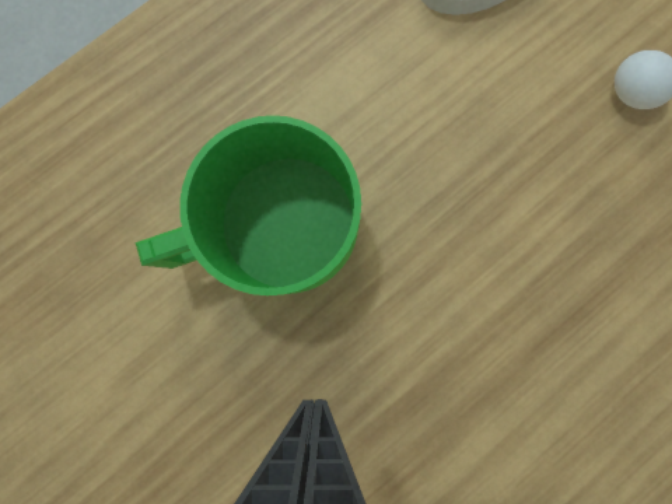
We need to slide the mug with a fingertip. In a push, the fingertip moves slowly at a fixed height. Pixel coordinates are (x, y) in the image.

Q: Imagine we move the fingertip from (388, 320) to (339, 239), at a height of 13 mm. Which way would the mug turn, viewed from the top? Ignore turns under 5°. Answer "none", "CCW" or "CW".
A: CCW
